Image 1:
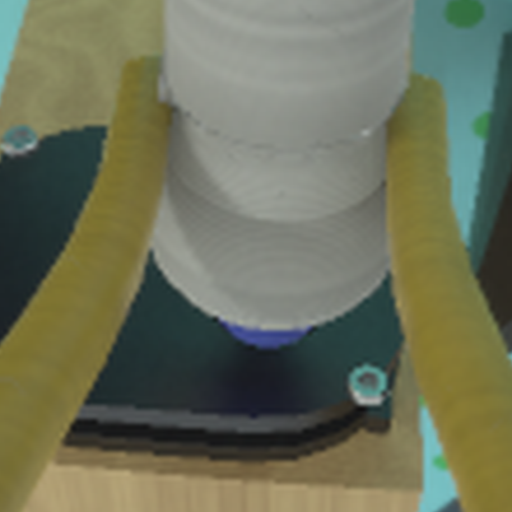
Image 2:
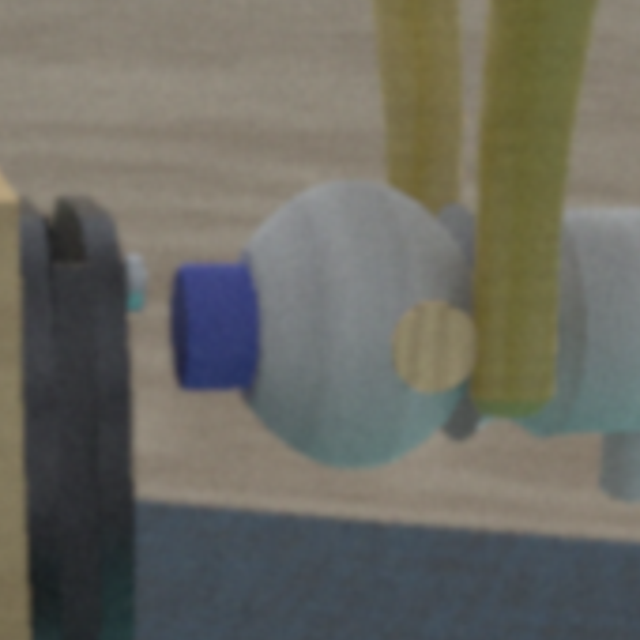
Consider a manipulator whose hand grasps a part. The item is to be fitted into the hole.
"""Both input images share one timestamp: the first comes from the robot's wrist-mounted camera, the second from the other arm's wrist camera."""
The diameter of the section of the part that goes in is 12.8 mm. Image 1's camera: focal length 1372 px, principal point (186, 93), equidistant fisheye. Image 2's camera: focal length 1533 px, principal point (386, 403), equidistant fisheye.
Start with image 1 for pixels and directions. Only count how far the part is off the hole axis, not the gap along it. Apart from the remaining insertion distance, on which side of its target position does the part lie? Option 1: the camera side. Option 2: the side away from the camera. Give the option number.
1
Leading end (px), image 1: (267, 306)
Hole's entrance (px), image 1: (267, 302)
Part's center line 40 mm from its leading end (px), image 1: (285, 56)
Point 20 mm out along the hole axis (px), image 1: (275, 194)
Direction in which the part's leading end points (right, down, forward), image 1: [0.00, 0.74, 0.67]
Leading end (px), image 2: (178, 328)
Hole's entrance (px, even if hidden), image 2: (110, 392)
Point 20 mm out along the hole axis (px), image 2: (303, 387)
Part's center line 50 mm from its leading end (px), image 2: (632, 320)
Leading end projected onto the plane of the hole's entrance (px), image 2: (110, 329)
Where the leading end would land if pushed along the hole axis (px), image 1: (265, 341)
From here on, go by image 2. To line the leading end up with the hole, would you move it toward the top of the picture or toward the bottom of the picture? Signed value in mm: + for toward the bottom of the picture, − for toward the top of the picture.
+6.3
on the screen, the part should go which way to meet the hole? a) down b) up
a
